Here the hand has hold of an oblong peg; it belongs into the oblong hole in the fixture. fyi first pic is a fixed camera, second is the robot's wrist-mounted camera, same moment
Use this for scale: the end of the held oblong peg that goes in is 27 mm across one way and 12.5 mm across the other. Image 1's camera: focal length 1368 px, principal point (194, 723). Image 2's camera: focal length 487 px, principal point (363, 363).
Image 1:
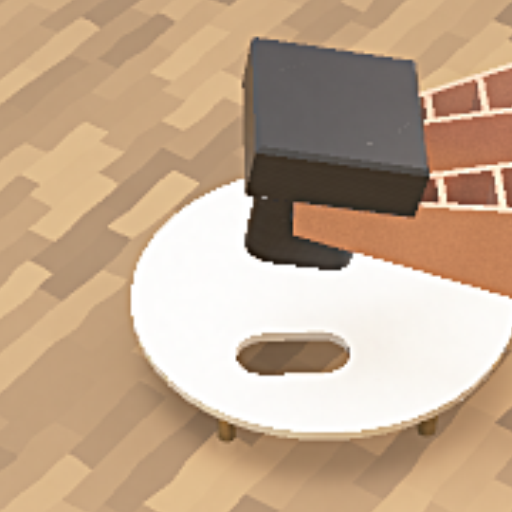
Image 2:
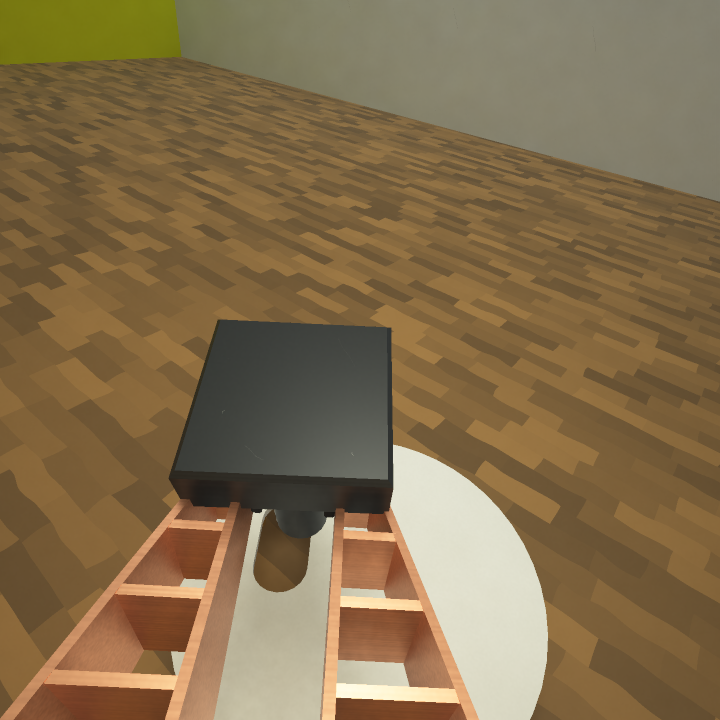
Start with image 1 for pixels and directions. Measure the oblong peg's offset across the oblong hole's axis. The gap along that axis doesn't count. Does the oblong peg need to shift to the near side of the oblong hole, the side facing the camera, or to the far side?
near
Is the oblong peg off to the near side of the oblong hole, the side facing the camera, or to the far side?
far
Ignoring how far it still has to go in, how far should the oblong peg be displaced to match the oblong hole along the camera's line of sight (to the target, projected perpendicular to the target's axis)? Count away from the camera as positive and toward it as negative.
-5.9 mm
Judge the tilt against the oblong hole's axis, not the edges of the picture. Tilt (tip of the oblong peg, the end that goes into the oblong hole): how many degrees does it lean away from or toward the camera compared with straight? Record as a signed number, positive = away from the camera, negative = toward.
2°
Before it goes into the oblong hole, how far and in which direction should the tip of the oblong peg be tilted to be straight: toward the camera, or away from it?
2° toward the camera
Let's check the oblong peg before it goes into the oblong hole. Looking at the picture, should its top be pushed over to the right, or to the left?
Left
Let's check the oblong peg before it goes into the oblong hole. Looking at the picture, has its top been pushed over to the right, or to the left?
Right
